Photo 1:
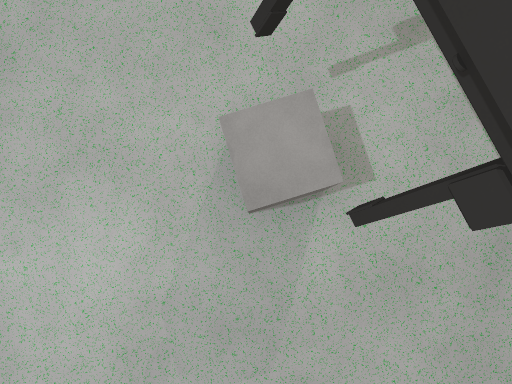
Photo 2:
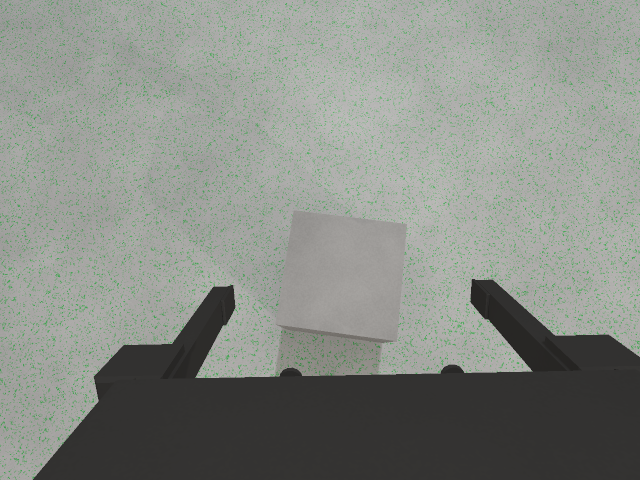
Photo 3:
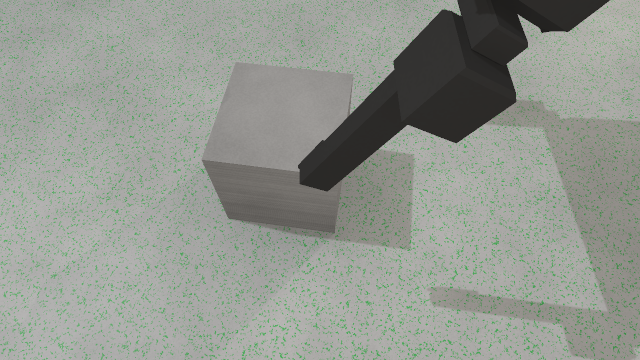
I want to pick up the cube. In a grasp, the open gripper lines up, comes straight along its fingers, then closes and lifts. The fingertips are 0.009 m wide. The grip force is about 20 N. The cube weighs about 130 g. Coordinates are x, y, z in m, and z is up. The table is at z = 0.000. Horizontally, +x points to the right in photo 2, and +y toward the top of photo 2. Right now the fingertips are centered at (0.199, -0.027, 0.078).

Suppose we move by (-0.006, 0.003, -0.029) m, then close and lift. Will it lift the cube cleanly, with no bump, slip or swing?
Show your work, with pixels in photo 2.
Open fingertips: (236, 298) and (435, 293)
Their height above the table: 0.049 m
Way in: clear.
The fingers overlap it by 0.007 m from their tips.
Width at the pads: 0.054 m
Once gripped, the pads press on it about 10° from head-on.
Weight: about 130 g
Center of mass: (341, 282)
The pads can hold that.
Answer: Yes.

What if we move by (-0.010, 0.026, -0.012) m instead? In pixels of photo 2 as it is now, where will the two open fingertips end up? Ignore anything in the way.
(220, 239) and (430, 233)

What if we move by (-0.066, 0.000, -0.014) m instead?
(87, 300) and (300, 295)

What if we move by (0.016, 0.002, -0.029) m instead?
(285, 298) and (485, 294)

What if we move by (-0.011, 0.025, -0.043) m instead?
(236, 256) and (416, 251)
